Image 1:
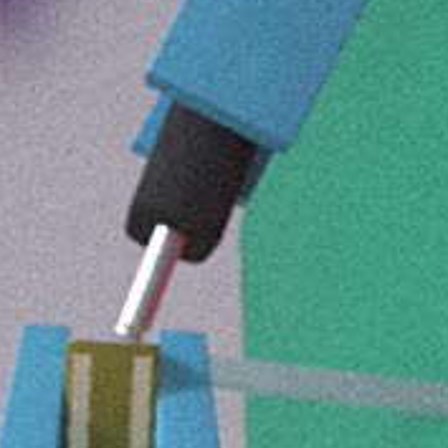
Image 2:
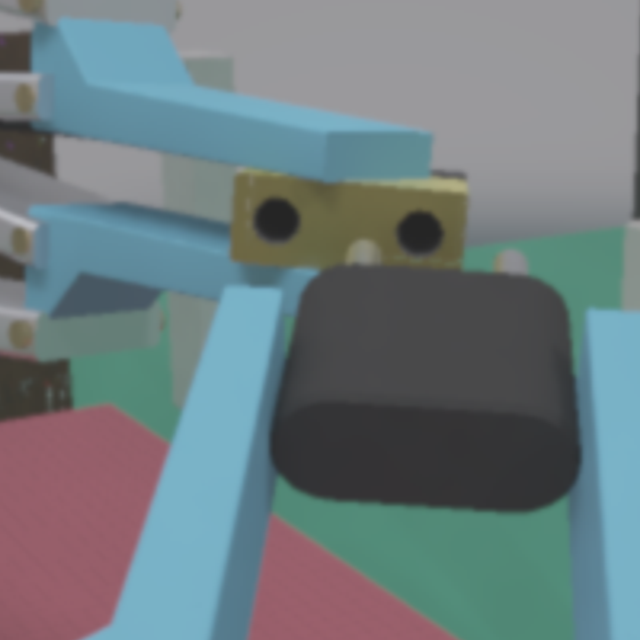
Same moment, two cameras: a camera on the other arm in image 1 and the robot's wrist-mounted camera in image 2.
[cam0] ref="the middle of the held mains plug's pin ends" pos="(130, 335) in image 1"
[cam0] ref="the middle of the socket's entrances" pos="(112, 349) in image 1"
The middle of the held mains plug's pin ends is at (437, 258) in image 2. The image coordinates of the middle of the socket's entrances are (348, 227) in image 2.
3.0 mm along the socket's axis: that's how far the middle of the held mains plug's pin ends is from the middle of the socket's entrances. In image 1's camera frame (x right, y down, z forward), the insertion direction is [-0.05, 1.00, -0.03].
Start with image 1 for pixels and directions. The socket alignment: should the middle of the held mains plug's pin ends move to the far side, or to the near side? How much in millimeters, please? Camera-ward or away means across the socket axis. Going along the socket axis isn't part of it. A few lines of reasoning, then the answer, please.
Tip at (130, 335), socket at (112, 349)
Gap along the axis ≈ 3.0 mm
Pushed straight in, it lands at (129, 355)
Its miss has a component of 4.9 px to the far side
Scale that way ≈ 0.41 px/mm
Offset = 4.9 / 0.41 = 12.0 mm
=> Near side, 12.0 mm
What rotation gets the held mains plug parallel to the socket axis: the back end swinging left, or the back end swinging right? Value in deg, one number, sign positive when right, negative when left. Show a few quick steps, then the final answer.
Tip at (130, 335)
30 mm back along its center line: (203, 150)
If it were straight, that would be at (139, 137)
The difference has a component of 64.5 px right
At about 6.65 px/mm, that's 64.5 / 6.65 = 9.7 mm
Its back end leans asin(9.7 / 30) = 19° that way, so its tip points left
=> -19
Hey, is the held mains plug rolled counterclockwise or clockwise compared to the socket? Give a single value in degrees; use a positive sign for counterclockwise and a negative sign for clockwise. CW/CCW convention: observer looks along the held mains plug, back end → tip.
1
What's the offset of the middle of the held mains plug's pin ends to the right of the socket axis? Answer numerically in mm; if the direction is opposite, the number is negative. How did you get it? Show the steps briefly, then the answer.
Tip at (130, 335), socket at (112, 349)
Gap along the axis ≈ 3.0 mm
Pushed straight in, it lands at (129, 355)
Its miss has a component of 16.7 px right
Scale that way ≈ 6.9 px/mm
Offset = 16.7 / 6.9 = 2.4 mm
=> 2.4
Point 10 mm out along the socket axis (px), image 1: (116, 278)
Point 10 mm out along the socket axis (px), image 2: (342, 237)
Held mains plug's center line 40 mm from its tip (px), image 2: (426, 428)
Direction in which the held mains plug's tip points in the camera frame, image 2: [0.06, -0.53, 0.85]
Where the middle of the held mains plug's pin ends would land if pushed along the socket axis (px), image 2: (437, 254)
